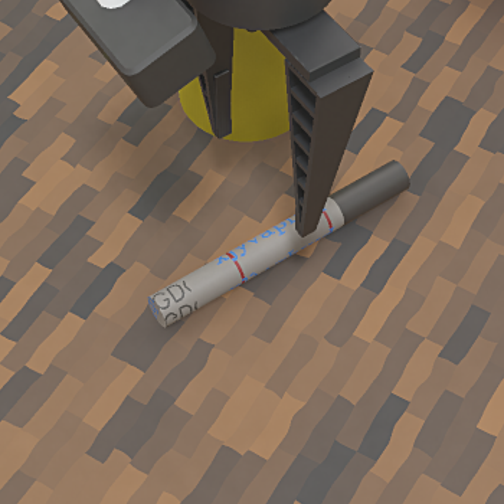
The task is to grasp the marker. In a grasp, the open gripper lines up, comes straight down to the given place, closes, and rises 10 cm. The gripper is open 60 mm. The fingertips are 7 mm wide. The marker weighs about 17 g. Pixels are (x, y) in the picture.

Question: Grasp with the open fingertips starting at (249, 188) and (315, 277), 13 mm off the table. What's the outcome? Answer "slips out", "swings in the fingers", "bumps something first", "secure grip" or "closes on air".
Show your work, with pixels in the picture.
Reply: Way in: clear.
The fingers overlap it by 3 mm from their tips.
They meet a corner or a slope.
That's too steep for friction to hold.
Answer: slips out
